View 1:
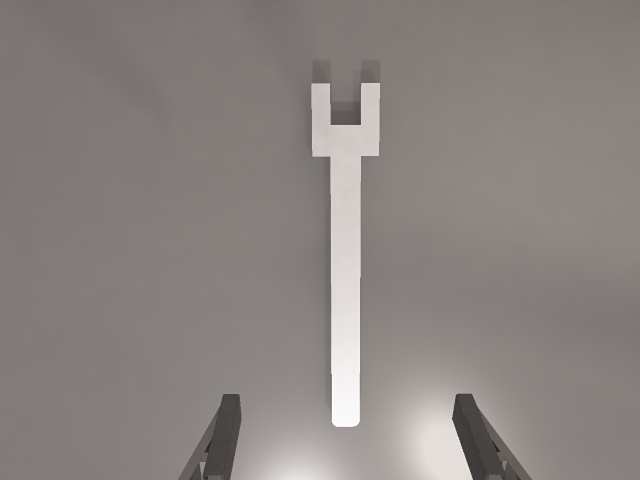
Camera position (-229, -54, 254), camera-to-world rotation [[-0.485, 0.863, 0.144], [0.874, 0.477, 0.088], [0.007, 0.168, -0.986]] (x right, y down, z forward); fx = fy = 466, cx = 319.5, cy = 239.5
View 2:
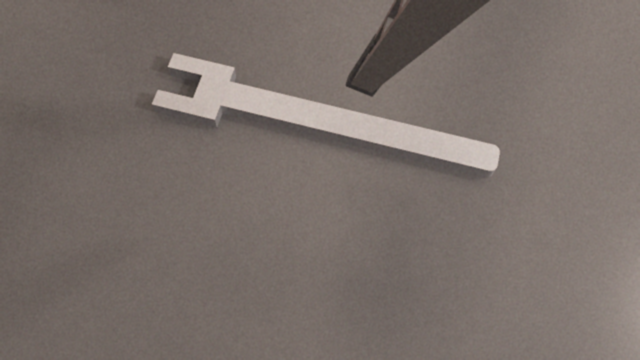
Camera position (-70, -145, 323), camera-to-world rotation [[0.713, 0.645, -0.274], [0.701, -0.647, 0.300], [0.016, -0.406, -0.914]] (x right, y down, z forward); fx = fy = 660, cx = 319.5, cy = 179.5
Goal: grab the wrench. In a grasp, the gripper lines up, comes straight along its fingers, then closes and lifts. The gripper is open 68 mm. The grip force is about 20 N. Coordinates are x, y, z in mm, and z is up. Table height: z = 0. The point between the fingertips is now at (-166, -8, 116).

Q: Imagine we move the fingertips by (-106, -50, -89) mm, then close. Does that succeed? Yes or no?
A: No

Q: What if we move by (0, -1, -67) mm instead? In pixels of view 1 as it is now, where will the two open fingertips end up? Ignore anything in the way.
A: (262, 329) and (409, 329)

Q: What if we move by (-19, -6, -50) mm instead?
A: (268, 301) and (431, 302)
